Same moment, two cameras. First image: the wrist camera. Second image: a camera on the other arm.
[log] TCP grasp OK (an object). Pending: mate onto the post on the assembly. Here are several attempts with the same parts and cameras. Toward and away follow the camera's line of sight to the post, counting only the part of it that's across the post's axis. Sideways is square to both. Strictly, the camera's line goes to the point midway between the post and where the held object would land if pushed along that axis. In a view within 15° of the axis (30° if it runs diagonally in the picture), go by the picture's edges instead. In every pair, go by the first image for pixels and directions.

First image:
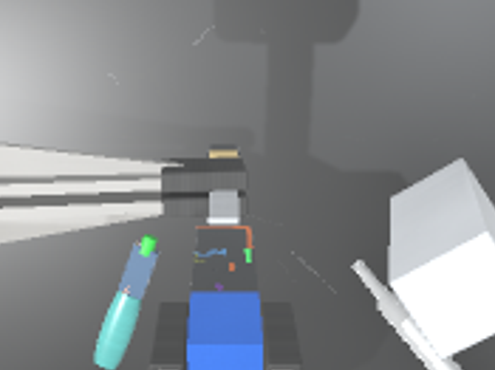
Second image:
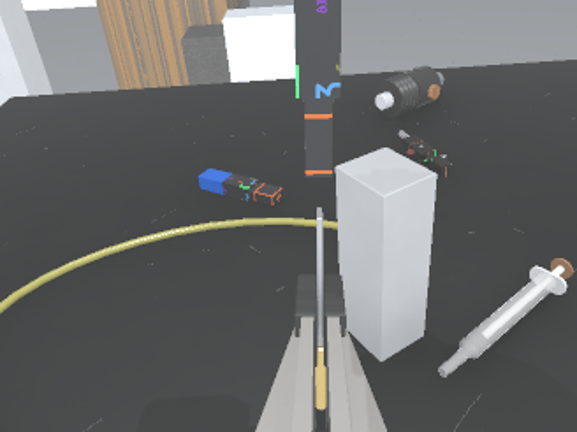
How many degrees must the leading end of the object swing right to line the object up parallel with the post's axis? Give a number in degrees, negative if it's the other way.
0
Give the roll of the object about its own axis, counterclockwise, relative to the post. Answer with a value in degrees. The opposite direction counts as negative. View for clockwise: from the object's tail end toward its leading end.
0
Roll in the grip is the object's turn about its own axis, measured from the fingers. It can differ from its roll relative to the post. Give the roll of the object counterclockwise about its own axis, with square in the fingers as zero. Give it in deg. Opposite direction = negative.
0
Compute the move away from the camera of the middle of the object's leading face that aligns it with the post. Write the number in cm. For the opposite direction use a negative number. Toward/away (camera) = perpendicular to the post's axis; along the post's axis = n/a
0.00
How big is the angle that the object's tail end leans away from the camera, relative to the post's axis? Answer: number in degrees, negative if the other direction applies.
0
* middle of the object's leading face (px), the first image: (224, 238)
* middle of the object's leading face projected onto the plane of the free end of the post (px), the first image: (224, 221)
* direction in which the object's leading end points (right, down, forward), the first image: [0.05, -0.30, 0.95]

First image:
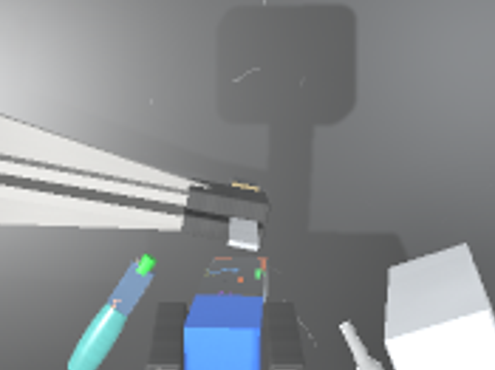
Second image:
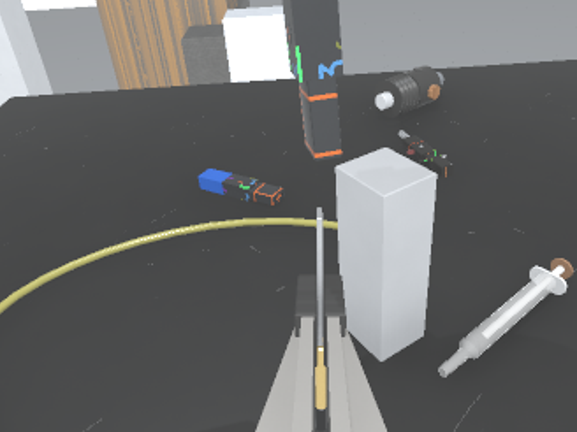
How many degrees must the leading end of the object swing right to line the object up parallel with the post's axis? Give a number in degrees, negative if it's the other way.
-2
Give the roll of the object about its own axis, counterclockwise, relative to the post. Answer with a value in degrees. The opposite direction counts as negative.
12
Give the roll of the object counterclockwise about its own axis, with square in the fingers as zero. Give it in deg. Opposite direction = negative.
0
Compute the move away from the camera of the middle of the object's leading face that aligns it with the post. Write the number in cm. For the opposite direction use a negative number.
-0.12
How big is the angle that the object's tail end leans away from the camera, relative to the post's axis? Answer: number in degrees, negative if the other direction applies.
-5
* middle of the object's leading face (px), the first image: (240, 270)
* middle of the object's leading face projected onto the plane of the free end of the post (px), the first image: (241, 249)
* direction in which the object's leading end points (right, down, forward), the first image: [0.13, -0.14, 0.98]

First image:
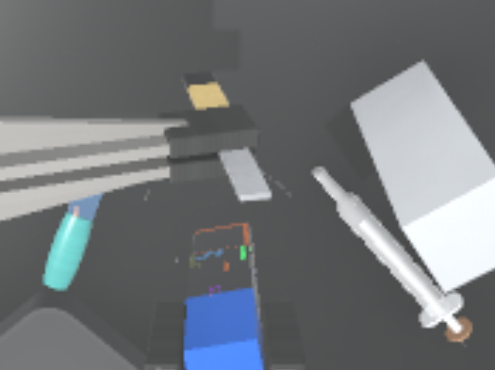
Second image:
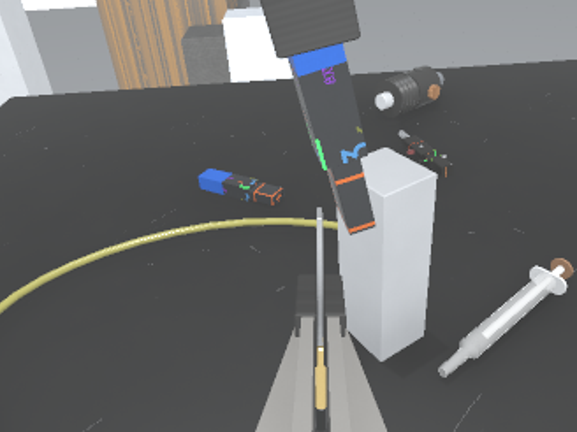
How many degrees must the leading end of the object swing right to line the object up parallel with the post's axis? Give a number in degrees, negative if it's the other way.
-7
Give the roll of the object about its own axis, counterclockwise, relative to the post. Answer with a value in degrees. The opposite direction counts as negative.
10
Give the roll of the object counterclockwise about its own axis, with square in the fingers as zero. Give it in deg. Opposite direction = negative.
10
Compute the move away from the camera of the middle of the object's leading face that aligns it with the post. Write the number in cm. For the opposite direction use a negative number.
-0.64
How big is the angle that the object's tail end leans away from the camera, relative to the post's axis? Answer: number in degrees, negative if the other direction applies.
-17
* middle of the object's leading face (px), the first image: (223, 238)
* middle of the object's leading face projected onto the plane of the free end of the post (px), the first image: (222, 234)
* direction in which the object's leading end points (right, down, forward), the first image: [0.05, -0.30, 0.95]
